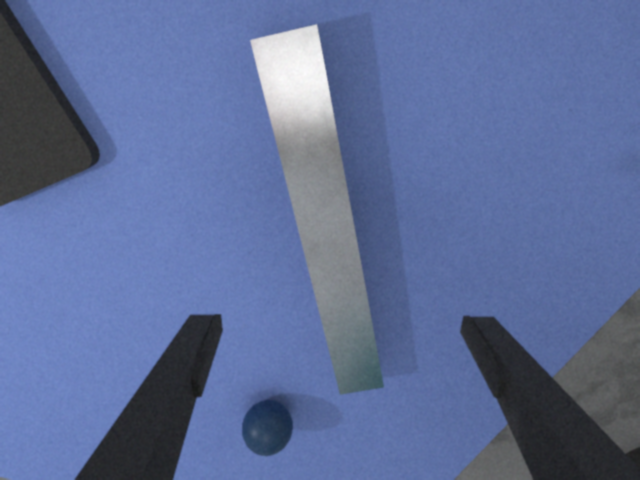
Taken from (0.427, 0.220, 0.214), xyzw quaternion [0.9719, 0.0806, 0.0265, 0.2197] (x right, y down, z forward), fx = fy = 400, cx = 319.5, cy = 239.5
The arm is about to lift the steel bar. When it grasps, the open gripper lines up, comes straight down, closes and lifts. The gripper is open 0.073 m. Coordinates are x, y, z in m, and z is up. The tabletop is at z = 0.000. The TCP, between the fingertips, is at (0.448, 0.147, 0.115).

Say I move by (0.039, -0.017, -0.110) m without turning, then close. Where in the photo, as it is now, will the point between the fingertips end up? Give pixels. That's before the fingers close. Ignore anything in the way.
(391, 236)

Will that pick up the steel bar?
No

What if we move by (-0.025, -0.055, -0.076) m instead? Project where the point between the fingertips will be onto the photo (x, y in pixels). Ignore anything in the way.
(267, 310)

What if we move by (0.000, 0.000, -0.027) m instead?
(337, 276)

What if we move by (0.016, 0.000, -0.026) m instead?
(379, 284)

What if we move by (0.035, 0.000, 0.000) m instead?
(453, 336)

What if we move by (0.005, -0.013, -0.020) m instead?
(346, 317)

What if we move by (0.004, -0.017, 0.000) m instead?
(345, 365)

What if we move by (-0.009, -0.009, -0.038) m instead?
(310, 278)
